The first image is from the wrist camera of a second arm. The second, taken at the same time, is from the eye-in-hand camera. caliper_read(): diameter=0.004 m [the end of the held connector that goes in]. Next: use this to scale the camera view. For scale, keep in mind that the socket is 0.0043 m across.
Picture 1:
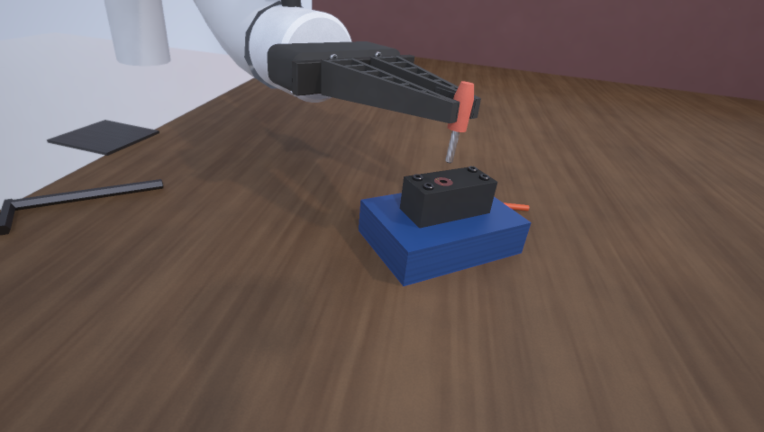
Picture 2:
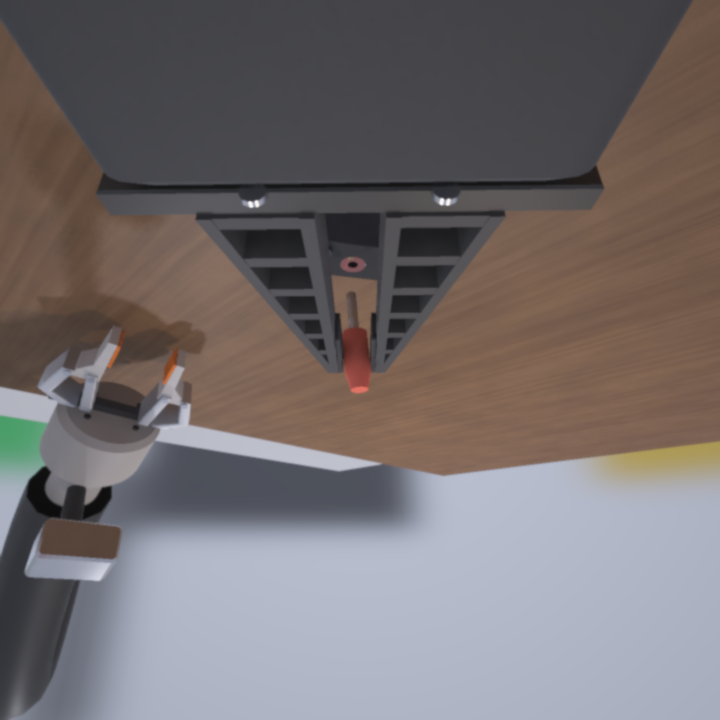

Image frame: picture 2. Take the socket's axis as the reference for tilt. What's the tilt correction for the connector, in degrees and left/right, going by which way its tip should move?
4° right
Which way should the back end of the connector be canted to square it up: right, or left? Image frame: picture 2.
It should be canted left.
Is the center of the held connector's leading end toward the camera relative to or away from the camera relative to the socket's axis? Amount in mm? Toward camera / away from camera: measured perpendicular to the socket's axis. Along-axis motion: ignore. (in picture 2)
1.9 mm away
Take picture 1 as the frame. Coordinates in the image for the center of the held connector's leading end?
[448, 162]
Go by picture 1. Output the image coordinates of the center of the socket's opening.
[443, 181]
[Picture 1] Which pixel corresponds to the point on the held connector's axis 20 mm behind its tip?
[457, 125]
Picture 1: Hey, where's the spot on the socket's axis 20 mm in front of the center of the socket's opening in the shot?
[449, 147]
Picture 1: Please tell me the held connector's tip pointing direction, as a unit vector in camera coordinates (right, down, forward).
[-0.15, 0.88, 0.45]
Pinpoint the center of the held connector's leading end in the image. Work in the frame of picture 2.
[350, 293]
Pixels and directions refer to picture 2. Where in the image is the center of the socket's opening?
[352, 264]
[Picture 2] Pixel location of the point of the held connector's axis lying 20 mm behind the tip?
[354, 337]
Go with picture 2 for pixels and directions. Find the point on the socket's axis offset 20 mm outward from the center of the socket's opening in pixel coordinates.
[352, 307]
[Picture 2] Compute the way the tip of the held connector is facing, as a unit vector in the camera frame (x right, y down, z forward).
[-0.08, -0.91, 0.40]
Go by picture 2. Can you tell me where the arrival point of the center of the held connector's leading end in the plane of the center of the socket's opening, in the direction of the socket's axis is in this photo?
[351, 267]
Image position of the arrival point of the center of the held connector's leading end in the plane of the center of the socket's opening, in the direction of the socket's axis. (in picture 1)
[444, 183]
